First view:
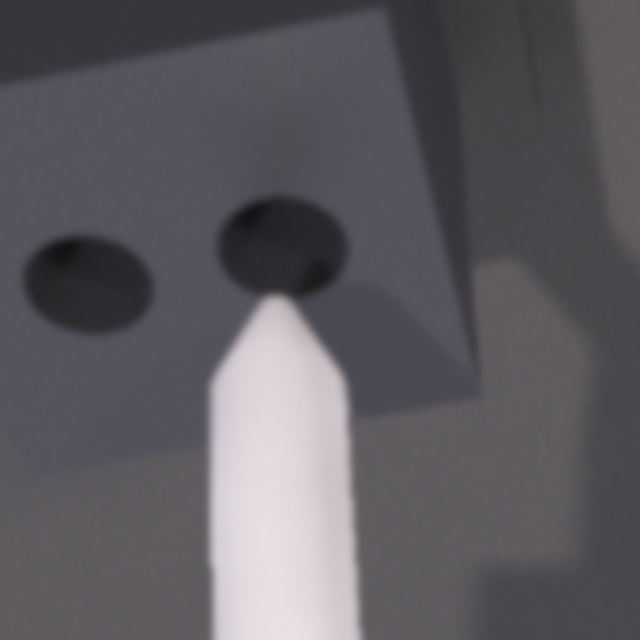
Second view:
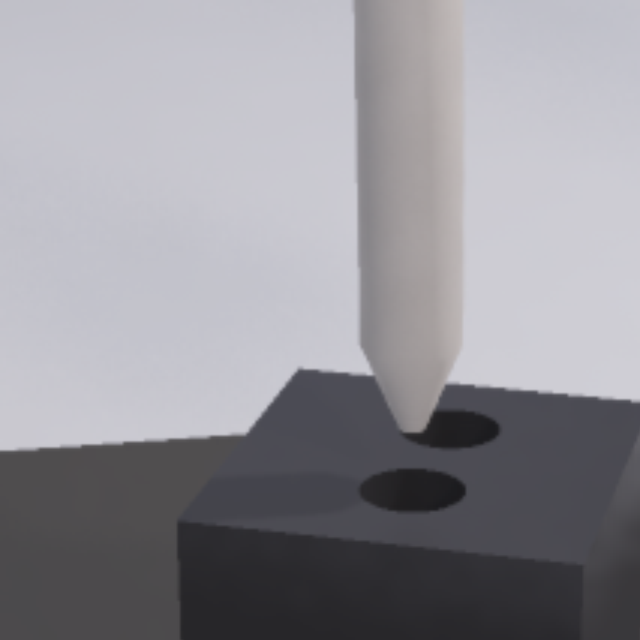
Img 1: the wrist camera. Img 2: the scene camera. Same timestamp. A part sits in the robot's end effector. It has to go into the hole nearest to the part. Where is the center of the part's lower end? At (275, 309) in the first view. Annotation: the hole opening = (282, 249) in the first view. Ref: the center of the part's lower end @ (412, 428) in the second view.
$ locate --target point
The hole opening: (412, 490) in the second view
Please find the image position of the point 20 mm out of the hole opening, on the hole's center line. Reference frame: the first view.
(283, 430)
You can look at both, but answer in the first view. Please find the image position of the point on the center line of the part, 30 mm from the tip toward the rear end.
(285, 603)
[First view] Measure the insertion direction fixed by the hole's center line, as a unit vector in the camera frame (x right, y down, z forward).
[-0.04, -0.85, 0.53]
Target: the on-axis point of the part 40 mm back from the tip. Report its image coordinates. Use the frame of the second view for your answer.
(409, 39)
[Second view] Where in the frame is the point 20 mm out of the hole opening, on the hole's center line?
(413, 304)
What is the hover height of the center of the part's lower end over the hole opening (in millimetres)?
6.5 mm
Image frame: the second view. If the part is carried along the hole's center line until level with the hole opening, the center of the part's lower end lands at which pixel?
(412, 487)
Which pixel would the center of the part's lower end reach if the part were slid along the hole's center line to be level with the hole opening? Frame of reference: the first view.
(275, 253)
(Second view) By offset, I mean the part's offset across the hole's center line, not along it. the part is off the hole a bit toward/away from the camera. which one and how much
away, 0.7 mm
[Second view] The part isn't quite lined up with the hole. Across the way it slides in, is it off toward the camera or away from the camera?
away
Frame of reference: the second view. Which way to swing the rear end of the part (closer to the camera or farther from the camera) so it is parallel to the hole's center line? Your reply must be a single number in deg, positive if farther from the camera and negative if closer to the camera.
+1
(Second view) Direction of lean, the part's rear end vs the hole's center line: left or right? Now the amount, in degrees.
Left, 1°
